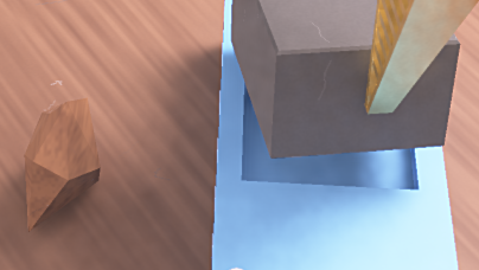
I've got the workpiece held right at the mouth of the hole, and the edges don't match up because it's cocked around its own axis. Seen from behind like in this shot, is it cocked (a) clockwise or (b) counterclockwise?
b
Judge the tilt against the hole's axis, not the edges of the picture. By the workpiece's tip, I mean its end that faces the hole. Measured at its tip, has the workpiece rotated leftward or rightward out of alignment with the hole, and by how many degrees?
Rightward, 2°
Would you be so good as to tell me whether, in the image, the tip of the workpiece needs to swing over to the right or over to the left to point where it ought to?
It needs to swing 2° over to the left.
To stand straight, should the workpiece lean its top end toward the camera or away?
toward
